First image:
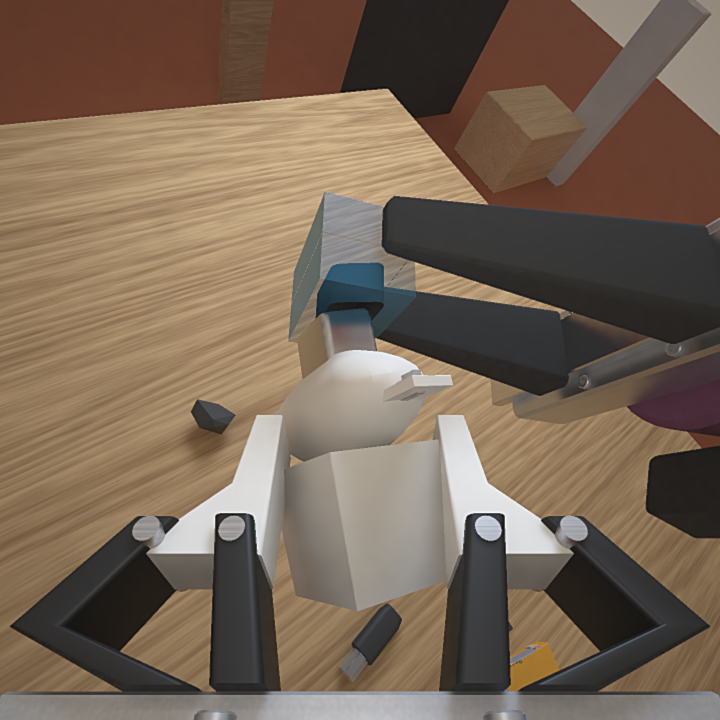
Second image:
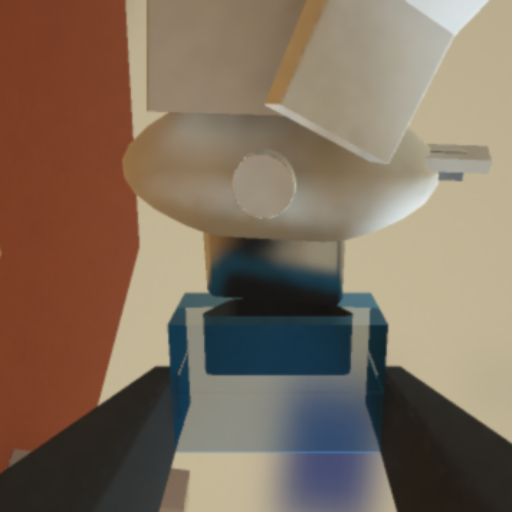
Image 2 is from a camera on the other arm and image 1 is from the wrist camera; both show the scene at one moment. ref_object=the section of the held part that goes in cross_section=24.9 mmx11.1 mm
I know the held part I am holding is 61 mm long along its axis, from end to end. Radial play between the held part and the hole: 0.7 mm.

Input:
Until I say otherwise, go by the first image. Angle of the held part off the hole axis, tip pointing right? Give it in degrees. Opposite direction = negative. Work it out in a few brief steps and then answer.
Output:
Tip at (327, 326)
50 mm back along its center line: (361, 533)
If it were straight, that would be at (317, 537)
The difference has a component of 43.9 px right
At about 4.57 px/mm, that's 43.9 / 4.57 = 9.6 mm
Its back end leans asin(9.6 / 50) = 11° that way, so its tip points left
=> -11
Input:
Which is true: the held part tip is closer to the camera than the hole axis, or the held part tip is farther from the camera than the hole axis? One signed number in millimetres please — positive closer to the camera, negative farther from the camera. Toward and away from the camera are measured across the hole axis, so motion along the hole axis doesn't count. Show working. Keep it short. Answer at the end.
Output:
The first image: tip at (327, 326), hole at (345, 321)
The second image: tip at (278, 288), hole at (277, 307)
Let g be the gap along the axis, d the offset away from the first image's camera, and s the offset to the right in the first image
s ≈ -4.5 mm
In the first image it looks 1.4 mm out along the axis: 0.9 g + 0.44 d + 0.01 s = 1.4
In the second image it looks 0.1 mm across the axis (right is positive): -0.96 d + 0.27 s = 0.1
Solving: g = 2.3 mm, d = -1.4 mm
=> 1.4
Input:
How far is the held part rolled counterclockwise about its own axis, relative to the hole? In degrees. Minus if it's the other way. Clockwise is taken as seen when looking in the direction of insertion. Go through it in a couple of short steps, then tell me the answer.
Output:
Across its tip, its midline runs from (308, 325) to (345, 327)
Matched to the hole, that would run from (307, 327) to (346, 326)
So it's rolled about 11° clockwise
=> -11
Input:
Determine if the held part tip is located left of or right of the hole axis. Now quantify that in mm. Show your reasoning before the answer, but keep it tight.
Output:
Tip at (327, 326), hole at (345, 321)
Gap along the axis ≈ 2.3 mm
Pushed straight in, it lands at (327, 318)
Its miss has a component of 17.3 px left
Scale that way ≈ 3.87 px/mm
Offset = 17.3 / 3.87 = 4.5 mm
=> left, 4.5 mm
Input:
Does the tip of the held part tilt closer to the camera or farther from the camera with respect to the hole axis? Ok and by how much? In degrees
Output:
closer, 4°
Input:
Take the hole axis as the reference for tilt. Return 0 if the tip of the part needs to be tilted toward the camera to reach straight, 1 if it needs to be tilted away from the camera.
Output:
1
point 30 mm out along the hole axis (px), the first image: (341, 436)
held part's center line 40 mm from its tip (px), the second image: (276, 51)
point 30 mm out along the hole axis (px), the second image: (277, 130)
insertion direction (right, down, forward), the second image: [0.00, 0.93, 0.37]
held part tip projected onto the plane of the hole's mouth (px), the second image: (278, 300)
